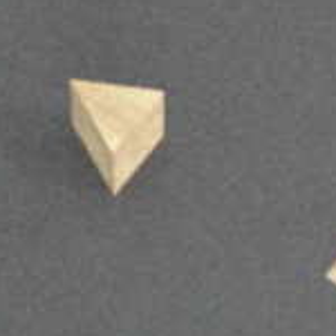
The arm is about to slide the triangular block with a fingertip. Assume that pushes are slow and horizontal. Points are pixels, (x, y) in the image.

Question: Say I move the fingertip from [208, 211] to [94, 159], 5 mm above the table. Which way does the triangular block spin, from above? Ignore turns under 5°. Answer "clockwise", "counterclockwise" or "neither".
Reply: clockwise
